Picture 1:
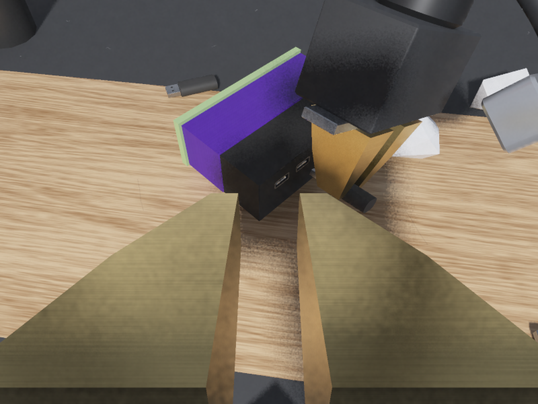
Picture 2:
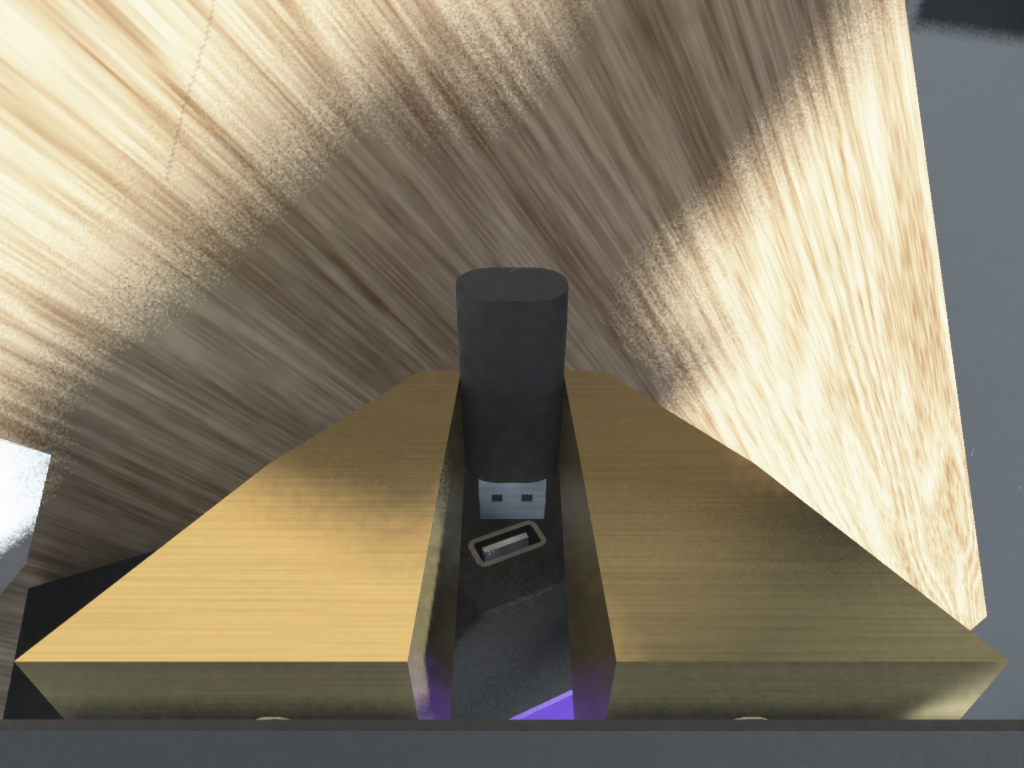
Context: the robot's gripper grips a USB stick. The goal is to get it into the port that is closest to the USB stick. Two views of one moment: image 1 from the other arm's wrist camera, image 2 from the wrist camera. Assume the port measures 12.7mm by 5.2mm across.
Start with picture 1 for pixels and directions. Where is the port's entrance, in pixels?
[302, 164]

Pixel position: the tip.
[314, 170]

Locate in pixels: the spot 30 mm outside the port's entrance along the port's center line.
[335, 187]

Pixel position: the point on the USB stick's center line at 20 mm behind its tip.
[337, 184]

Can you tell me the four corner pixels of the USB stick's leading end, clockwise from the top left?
[311, 169], [320, 165], [318, 171], [309, 174]

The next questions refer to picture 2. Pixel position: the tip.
[512, 510]

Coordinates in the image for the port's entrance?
[507, 542]

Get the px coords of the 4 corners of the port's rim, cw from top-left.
[472, 544], [530, 523], [542, 541], [483, 563]

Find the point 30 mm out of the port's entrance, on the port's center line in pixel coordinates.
[507, 421]

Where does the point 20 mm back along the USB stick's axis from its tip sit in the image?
[512, 427]

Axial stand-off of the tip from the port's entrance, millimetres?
11.0 mm

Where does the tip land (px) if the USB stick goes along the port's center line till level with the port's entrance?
[511, 550]

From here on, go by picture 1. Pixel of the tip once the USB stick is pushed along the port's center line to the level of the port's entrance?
[303, 161]

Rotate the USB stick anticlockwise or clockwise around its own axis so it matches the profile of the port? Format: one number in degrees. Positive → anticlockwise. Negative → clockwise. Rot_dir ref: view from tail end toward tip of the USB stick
25

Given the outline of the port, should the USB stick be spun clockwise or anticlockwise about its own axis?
anticlockwise

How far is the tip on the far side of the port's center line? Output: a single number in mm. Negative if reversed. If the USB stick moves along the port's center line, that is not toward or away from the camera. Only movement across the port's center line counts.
-1.7

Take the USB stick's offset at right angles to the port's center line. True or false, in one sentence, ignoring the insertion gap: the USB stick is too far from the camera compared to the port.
False, it is not too far from the camera.

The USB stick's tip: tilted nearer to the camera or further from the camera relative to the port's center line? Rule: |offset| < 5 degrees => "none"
none

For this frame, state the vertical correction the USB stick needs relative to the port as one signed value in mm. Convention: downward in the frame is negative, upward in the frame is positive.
-1.4 mm

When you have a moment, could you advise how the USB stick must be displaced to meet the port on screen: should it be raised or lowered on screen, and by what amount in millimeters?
Lowered, 1.4 mm
